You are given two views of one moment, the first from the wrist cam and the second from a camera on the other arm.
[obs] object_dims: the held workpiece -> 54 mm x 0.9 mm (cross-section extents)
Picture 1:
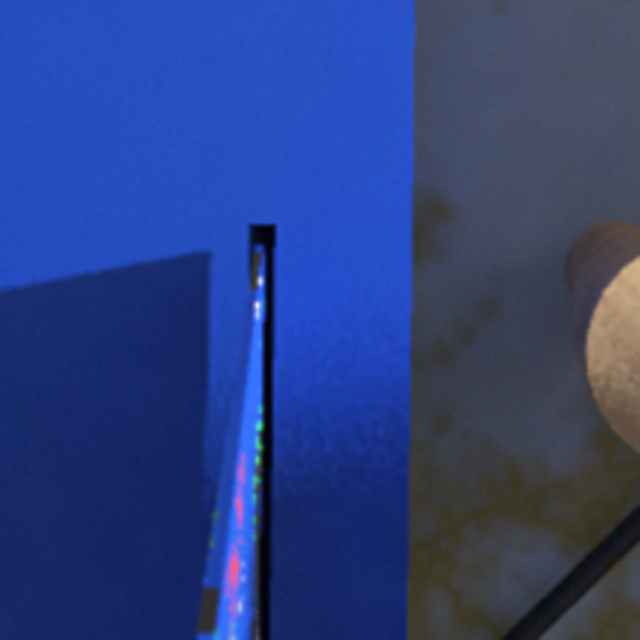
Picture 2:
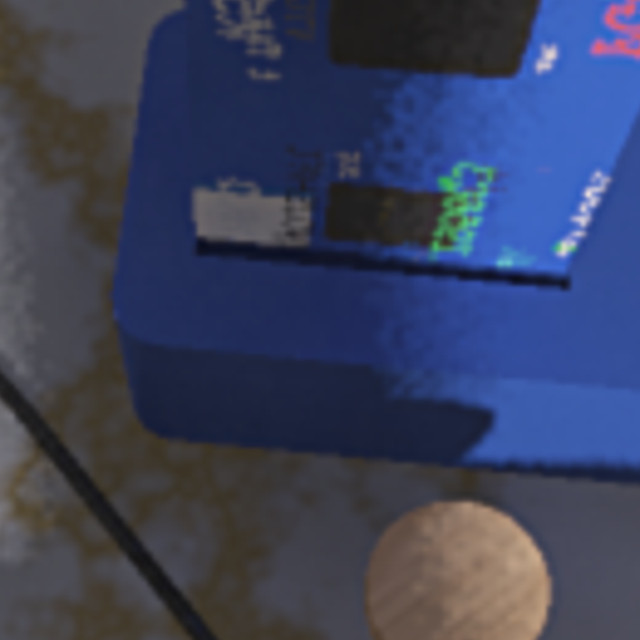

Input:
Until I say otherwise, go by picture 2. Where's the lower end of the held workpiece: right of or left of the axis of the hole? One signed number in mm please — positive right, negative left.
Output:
-0.7
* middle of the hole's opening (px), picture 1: x=258, y=481
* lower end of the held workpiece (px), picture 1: x=255, y=499
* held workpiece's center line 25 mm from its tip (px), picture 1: x=247, y=608
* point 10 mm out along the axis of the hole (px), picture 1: x=255, y=518
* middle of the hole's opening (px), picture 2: x=382, y=263
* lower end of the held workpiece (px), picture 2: x=379, y=252
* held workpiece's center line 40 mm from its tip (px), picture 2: x=408, y=107
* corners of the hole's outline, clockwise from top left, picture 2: x=196, y=236, x=572, y=271, x=571, y=290, x=194, y=254
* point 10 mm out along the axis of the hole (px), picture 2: x=388, y=232
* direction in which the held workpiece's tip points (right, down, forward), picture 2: [-0.01, 0.29, 0.96]
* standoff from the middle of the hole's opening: 3.2 mm
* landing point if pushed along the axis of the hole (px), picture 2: x=378, y=261
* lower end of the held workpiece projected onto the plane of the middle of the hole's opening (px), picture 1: x=257, y=487
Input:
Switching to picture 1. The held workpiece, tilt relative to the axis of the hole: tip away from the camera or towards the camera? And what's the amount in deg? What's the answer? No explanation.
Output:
away, 0.6 degrees
